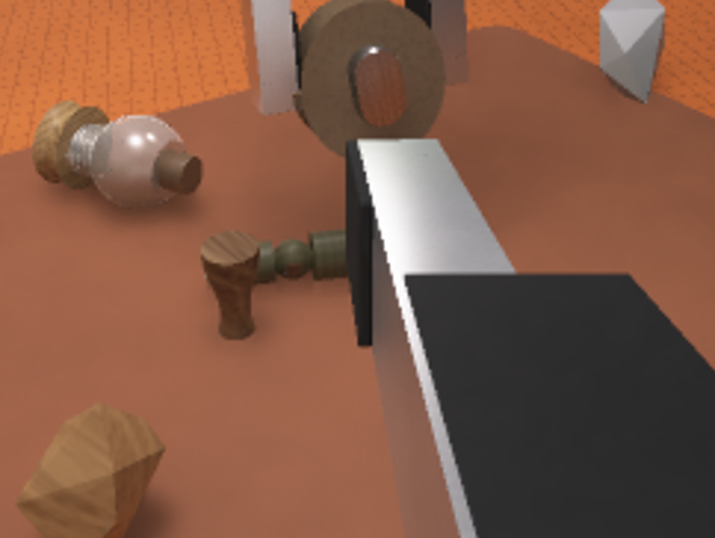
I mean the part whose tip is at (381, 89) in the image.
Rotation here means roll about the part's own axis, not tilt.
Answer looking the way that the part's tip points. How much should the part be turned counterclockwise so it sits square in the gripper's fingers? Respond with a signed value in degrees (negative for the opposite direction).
7.0
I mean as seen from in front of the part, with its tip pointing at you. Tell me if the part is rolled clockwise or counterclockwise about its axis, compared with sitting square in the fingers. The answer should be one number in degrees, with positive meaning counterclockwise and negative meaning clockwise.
7.0
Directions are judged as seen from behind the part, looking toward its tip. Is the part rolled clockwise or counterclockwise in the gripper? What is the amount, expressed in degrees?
7.0° clockwise
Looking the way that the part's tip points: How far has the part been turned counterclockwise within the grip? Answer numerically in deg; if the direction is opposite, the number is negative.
-7.0
